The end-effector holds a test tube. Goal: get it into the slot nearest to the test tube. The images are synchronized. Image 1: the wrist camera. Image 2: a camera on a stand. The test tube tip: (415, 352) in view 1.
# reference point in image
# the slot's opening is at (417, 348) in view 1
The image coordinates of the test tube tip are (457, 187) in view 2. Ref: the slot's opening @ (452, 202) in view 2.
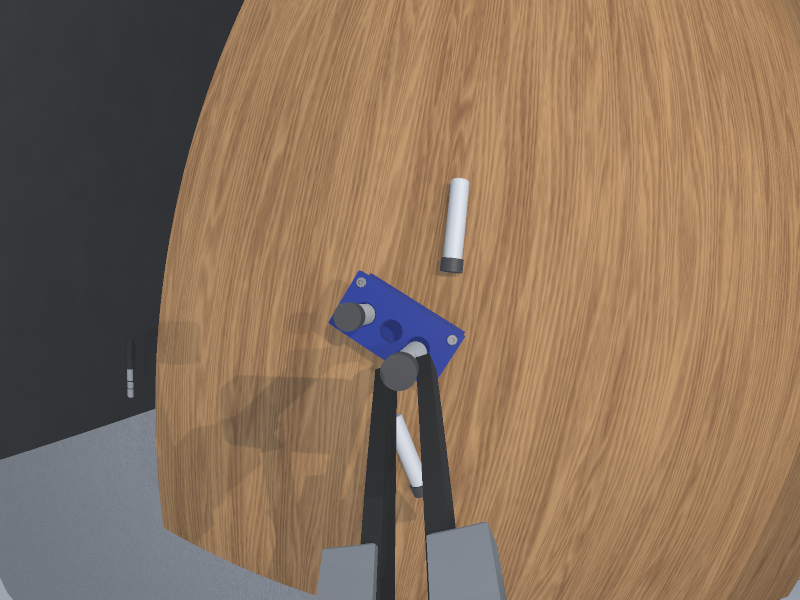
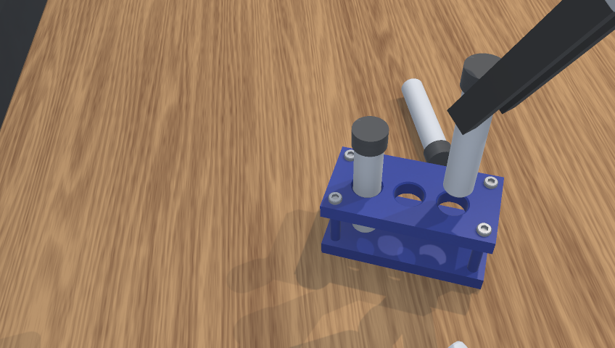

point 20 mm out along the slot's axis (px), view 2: (459, 172)
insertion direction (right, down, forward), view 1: [0.15, 0.00, 0.99]
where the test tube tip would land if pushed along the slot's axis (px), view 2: (454, 203)
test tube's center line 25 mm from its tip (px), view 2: (467, 145)
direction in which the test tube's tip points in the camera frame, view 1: [0.14, 0.01, 0.99]
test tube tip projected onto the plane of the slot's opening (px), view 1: (418, 349)
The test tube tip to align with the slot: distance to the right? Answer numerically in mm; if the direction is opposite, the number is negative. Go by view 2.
-0.7
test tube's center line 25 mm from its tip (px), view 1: (410, 358)
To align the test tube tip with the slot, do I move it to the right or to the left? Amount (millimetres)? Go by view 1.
0.3 mm left
